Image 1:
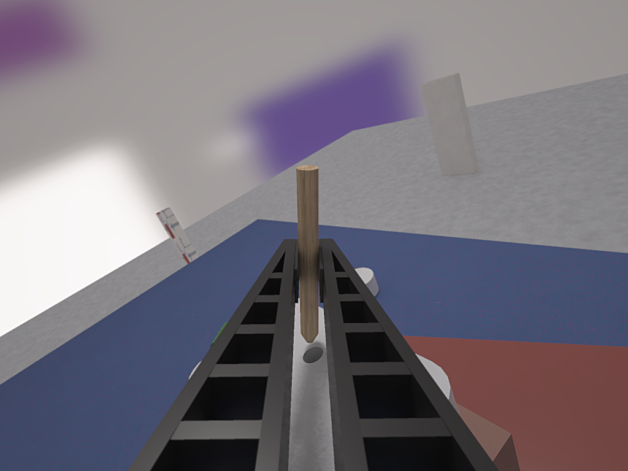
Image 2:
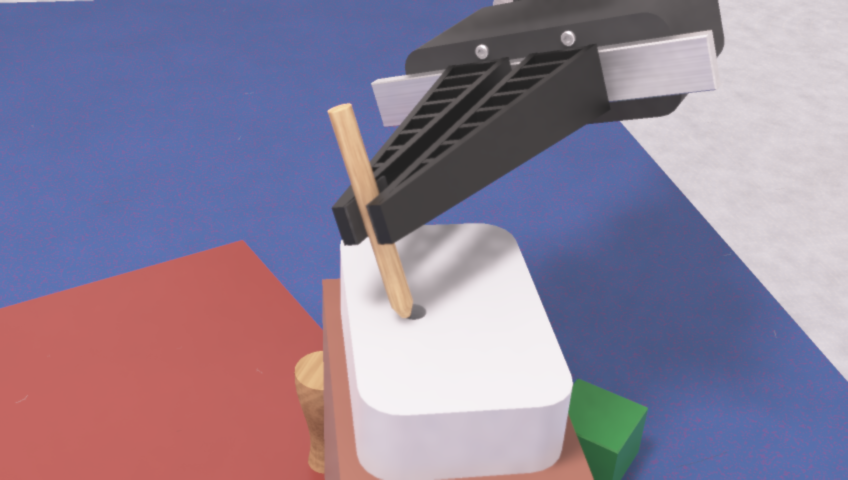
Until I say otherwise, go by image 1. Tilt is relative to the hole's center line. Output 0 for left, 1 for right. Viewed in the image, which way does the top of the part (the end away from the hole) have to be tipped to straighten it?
0
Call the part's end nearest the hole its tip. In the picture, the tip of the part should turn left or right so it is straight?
right
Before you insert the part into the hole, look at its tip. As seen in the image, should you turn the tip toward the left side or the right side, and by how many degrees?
The right side, 19.9 degrees
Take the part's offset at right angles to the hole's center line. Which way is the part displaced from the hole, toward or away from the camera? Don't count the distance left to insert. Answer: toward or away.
away
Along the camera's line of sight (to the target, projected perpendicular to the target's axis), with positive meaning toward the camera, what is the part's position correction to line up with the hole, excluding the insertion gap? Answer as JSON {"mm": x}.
{"mm": 5.1}
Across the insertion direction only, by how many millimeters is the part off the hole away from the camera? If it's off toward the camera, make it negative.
+5.1 mm
